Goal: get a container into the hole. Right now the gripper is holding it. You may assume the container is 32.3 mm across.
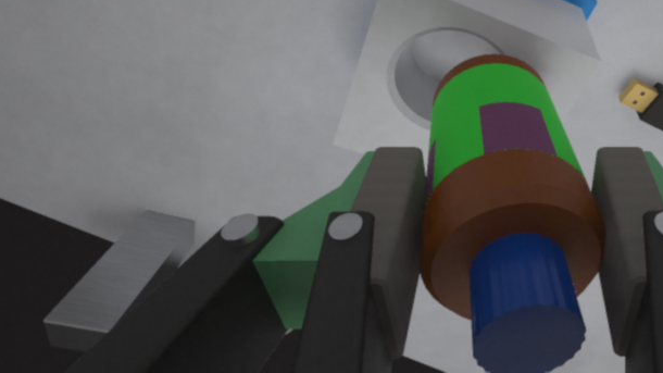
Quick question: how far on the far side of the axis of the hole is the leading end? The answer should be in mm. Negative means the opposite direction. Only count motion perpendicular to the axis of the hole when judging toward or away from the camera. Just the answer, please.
-3
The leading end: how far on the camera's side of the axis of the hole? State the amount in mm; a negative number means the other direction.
+3
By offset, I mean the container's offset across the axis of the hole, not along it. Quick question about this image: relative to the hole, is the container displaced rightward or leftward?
It's displaced rightward.
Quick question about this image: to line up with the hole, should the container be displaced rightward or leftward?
It should be displaced leftward.
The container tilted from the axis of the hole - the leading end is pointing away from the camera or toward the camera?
away
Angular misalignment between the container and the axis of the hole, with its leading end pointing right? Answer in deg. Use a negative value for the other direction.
-6
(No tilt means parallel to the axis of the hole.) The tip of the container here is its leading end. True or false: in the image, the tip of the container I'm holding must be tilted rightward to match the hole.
True
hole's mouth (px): (451, 85)
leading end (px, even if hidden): (490, 103)
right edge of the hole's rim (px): (509, 93)
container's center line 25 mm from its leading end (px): (500, 158)
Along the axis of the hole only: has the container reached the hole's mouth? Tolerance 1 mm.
no
